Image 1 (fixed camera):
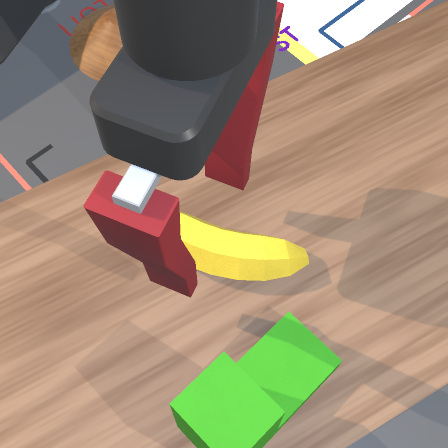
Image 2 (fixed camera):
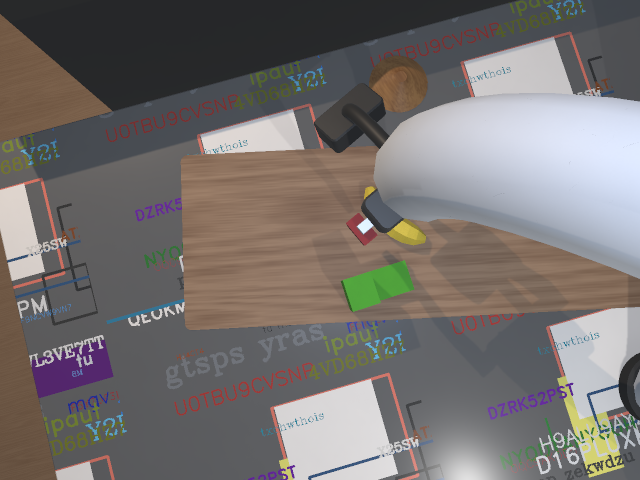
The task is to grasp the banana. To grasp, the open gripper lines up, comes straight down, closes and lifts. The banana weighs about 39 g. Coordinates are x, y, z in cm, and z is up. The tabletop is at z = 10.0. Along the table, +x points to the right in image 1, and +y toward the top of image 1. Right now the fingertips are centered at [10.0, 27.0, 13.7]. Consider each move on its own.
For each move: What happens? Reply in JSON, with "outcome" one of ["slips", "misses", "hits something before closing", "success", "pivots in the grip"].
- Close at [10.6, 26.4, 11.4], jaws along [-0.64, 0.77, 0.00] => {"outcome": "hits something before closing"}
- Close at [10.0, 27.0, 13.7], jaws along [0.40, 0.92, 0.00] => {"outcome": "misses"}
